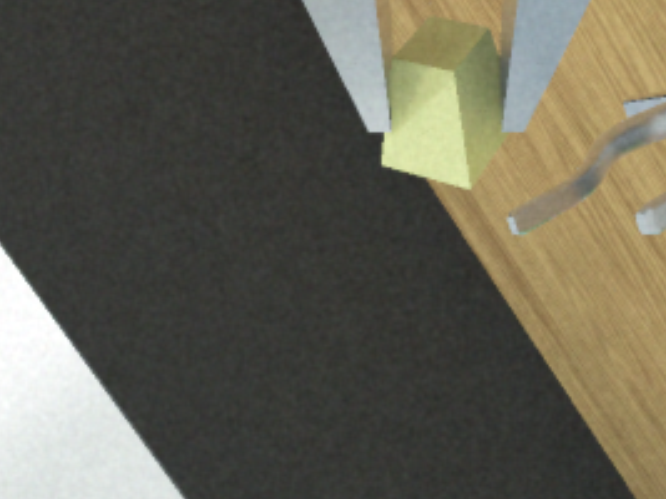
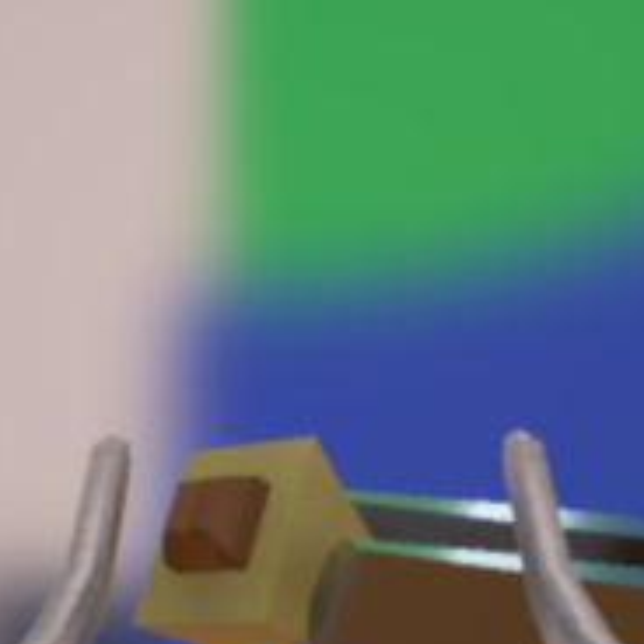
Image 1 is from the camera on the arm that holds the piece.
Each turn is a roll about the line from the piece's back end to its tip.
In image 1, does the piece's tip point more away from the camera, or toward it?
away

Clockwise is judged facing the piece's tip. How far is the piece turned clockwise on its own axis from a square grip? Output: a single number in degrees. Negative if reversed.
-27
